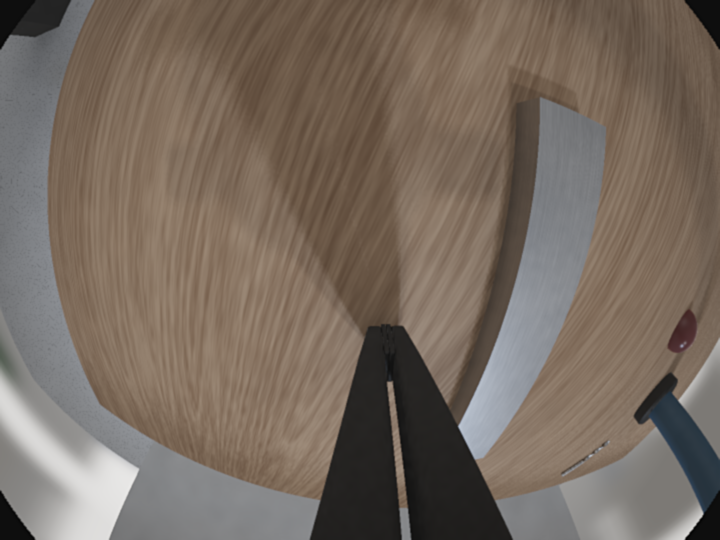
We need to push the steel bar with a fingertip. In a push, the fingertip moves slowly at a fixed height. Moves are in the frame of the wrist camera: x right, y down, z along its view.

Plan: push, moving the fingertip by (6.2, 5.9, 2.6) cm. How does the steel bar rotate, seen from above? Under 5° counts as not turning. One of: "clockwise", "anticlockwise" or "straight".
anticlockwise

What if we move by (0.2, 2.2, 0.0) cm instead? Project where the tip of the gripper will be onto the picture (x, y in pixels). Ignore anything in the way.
(388, 388)
